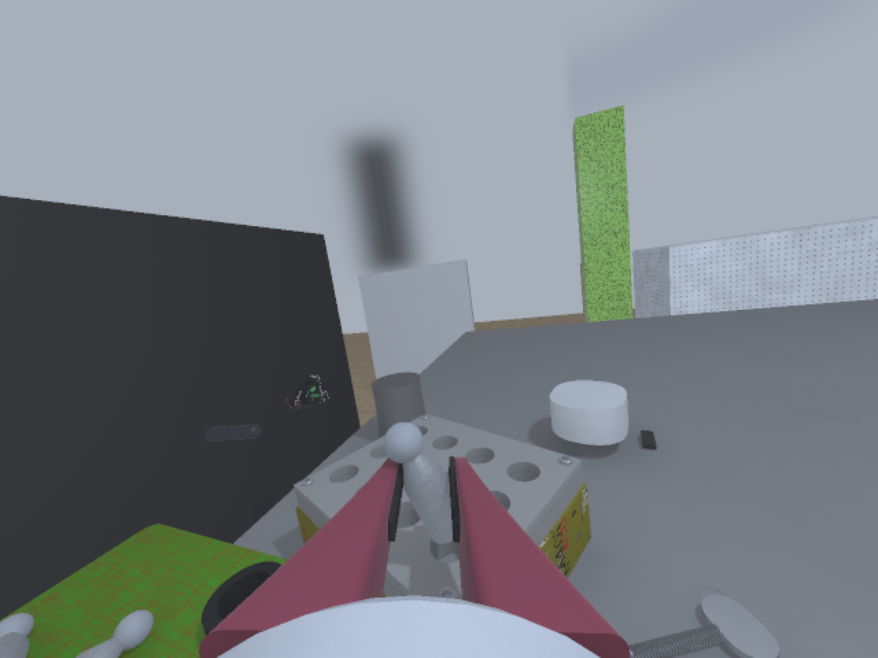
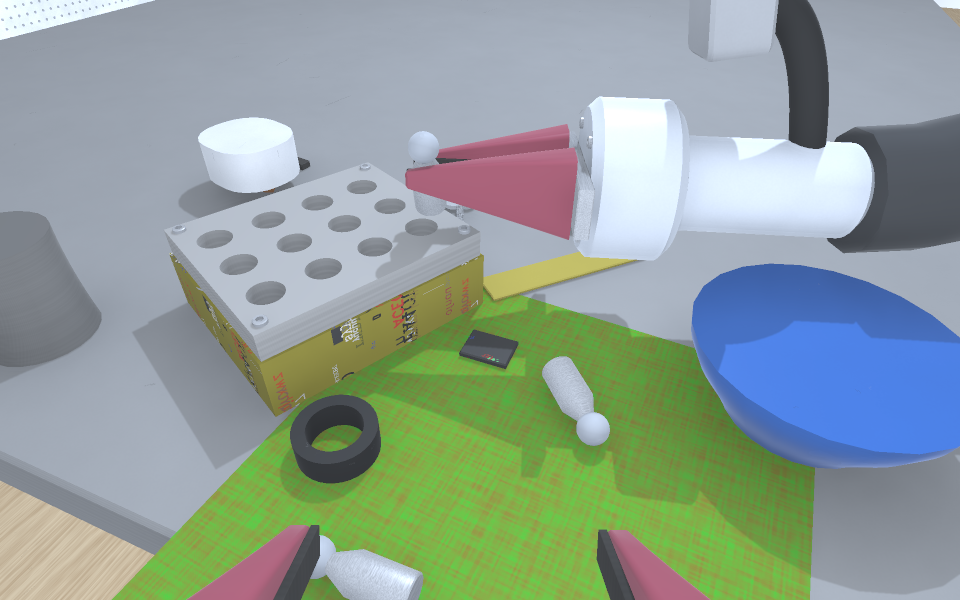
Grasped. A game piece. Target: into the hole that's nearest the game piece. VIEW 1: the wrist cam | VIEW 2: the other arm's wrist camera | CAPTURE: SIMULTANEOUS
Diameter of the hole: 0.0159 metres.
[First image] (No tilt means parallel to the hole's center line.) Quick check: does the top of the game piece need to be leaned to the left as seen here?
No.

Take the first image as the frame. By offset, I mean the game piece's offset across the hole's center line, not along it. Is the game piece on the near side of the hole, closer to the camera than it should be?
Yes

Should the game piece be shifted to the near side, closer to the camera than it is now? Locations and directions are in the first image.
No

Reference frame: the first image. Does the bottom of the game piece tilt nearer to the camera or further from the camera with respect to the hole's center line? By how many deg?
2° nearer
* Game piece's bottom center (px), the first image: (449, 526)
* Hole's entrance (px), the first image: (450, 543)
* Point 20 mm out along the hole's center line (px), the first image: (443, 496)
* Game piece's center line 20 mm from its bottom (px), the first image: (424, 479)
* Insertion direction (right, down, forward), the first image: [0.14, 0.98, 0.16]
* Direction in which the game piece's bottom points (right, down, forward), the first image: [0.45, 0.88, 0.14]
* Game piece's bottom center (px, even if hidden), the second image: (431, 205)
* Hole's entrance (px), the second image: (421, 227)
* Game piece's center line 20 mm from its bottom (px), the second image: (427, 174)
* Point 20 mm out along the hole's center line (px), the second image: (419, 189)
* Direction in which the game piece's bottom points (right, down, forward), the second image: [0.02, 0.54, 0.84]
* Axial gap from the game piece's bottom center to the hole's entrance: 11.7 mm
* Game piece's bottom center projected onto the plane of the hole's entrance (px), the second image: (431, 226)
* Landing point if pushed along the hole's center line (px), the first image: (454, 554)
